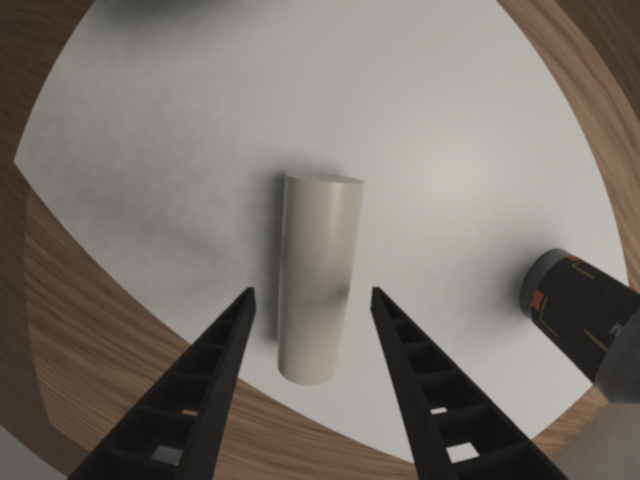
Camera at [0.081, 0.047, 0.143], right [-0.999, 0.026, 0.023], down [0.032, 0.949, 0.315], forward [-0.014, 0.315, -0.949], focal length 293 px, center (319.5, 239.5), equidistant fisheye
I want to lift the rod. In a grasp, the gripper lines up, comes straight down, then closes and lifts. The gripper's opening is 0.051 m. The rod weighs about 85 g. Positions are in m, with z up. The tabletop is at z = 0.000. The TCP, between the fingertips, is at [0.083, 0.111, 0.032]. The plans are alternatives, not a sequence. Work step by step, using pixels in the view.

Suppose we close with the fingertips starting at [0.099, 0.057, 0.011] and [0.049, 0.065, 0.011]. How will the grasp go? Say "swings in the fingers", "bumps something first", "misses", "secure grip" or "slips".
Open fingertips: [272, 169] and [383, 184]
Their height above the table: 0.011 m
Way in: clear.
The fingers overlap it by 0.024 m from their tips.
Width at the pads: 0.033 m
Once gripped, the pads press on it head-on.
Weight: about 85 g
Center of mass: [314, 285], 0.050 m horizontally from the middle of where it's gripped
The pads can hold that.
Answer: secure grip

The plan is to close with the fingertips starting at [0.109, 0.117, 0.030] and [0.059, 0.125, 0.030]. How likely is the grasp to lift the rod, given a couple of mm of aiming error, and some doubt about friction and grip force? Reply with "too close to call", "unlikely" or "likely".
Open fingertips: [255, 310] and [365, 320]
Their height above the table: 0.030 m
Way in: clear.
The fingers overlap it by 0.004 m from their tips.
They meet a corner or a slope.
That's too steep for friction to hold.
Answer: unlikely

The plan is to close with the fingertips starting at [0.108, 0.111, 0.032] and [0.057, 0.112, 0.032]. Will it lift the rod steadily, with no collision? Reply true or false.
Open fingertips: [255, 298] and [371, 298]
Their height above the table: 0.032 m
Way in: clear.
The fingers overlap it by 0.003 m from their tips.
They meet a corner or a slope.
That's too steep for friction to hold.
Answer: false

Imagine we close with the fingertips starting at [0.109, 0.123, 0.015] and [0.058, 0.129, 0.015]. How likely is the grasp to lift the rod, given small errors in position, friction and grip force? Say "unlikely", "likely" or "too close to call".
Open fingertips: [263, 303] and [361, 311]
Their height above the table: 0.015 m
Way in: clear.
The fingers overlap it by 0.019 m from their tips.
Width at the pads: 0.033 m
Once gripped, the pads press on it head-on.
Weight: about 85 g
Center of mass: [314, 285], 0.014 m horizontally from the middle of where it's gripped
The pads can hold that.
Answer: likely

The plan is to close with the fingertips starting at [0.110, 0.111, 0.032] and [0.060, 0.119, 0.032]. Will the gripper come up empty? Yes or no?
Open fingertips: [252, 300] and [365, 312]
Their height above the table: 0.032 m
Way in: clear.
The fingers overlap it by 0.003 m from their tips.
They meet a corner or a slope.
That's too steep for friction to hold.
Answer: Yes

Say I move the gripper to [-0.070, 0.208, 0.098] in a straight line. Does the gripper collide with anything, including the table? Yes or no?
Path of the gripper's tip: [313, 299] to [570, 458]
Height above the table: 0.032 m to 0.098 m
Nothing is in the way.
Answer: No

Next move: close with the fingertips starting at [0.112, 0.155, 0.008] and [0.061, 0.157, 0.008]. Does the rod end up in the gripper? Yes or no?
Open fingertips: [265, 344] and [352, 344]
Their height above the table: 0.008 m
Way in: clear.
The fingers overlap it by 0.026 m from their tips.
Width at the pads: 0.034 m
Once gripped, the pads press on it head-on.
Weight: about 85 g
Center of mass: [314, 285], 0.045 m horizontally from the middle of where it's gripped
The pads can hold that.
Answer: Yes

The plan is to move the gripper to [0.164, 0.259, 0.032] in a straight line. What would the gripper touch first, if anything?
Path of the gripper's tip: [313, 299] to [215, 459]
Height above the table: 0.032 m to 0.032 m
After 0.042 m, a finger hits the rod at [327, 353].
Answer: The rod
